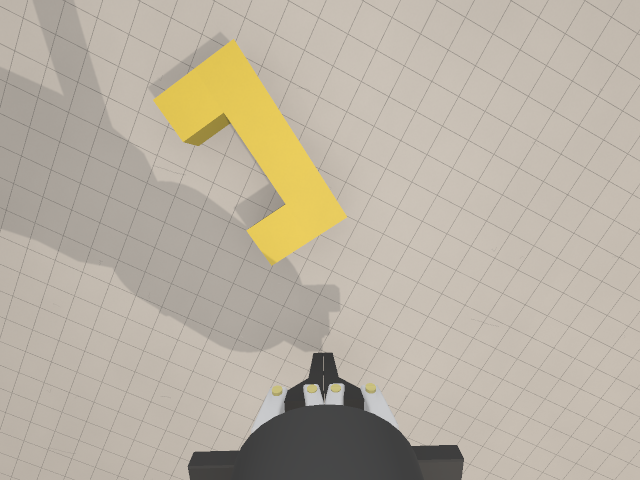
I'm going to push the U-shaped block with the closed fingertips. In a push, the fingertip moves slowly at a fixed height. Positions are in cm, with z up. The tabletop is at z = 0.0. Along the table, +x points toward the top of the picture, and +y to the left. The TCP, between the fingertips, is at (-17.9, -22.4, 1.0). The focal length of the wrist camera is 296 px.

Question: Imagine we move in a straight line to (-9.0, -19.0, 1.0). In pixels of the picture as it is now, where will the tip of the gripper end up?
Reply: (250, 192)

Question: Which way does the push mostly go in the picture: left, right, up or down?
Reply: up

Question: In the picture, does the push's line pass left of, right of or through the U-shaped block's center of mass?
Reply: Left of it

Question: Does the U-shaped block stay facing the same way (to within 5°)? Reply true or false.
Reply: false

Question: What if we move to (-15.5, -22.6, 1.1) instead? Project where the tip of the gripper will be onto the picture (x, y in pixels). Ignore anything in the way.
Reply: (326, 321)
